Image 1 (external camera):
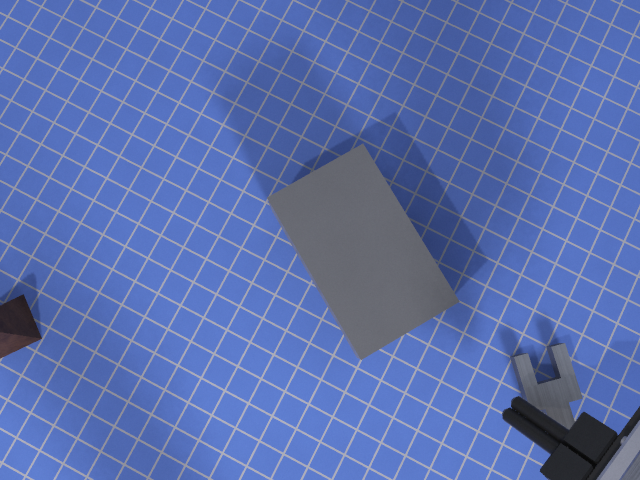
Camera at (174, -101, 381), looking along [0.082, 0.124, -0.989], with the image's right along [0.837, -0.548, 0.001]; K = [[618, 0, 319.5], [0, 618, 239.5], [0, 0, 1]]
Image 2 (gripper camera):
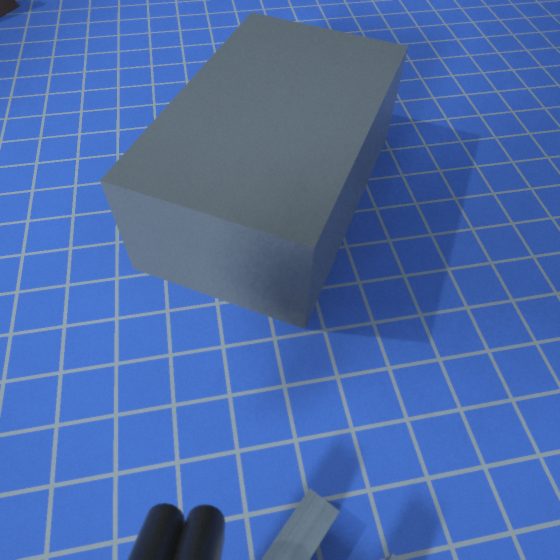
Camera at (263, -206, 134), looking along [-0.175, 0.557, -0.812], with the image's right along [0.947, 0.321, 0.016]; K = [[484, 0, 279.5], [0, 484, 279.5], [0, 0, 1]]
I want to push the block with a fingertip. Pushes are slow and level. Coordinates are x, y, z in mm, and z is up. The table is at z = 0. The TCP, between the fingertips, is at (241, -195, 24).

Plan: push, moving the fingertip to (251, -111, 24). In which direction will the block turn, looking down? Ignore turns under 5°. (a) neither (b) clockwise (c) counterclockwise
c

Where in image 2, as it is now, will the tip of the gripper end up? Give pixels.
(336, 242)

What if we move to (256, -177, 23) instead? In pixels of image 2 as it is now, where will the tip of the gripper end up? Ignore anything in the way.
(280, 465)
